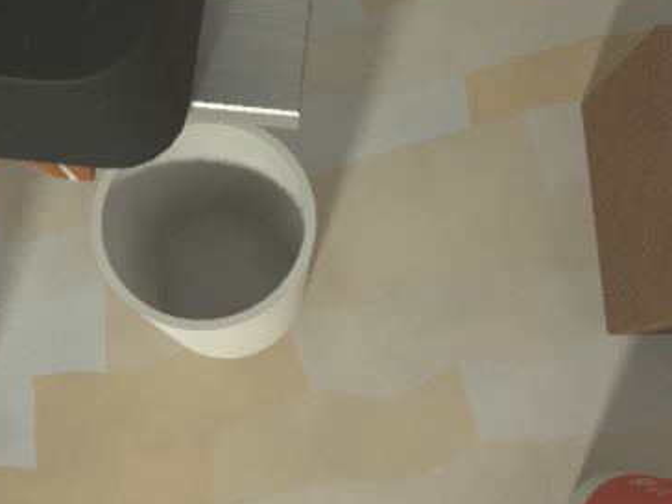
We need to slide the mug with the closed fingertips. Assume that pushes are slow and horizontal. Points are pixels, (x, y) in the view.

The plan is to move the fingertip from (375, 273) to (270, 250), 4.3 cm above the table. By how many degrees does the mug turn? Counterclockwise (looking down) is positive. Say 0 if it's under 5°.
0
